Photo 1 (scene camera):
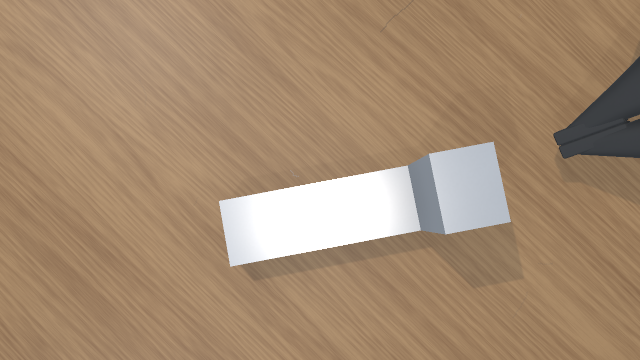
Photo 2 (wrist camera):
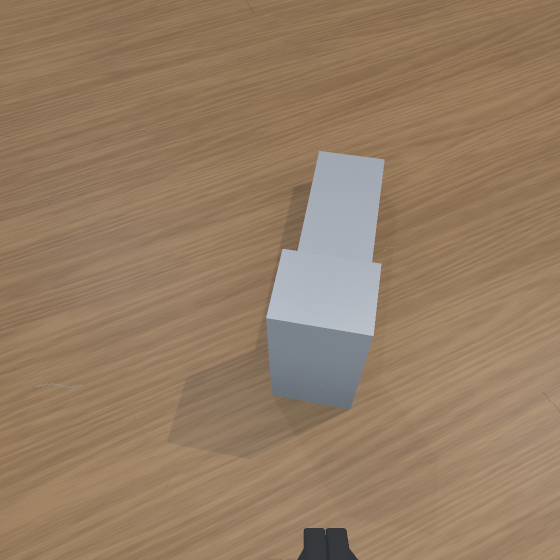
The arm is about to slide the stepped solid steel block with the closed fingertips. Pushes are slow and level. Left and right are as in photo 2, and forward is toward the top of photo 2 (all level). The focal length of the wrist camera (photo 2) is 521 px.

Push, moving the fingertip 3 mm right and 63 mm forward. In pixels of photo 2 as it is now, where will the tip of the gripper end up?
[326, 332]

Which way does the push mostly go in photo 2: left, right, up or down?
up

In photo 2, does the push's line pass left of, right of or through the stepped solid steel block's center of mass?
Through it

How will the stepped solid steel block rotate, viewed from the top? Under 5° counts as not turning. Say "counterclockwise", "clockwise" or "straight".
straight

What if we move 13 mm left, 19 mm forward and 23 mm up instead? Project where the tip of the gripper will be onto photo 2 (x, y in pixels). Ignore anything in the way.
[274, 445]

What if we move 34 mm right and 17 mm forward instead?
[441, 476]

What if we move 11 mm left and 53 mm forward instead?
[284, 358]
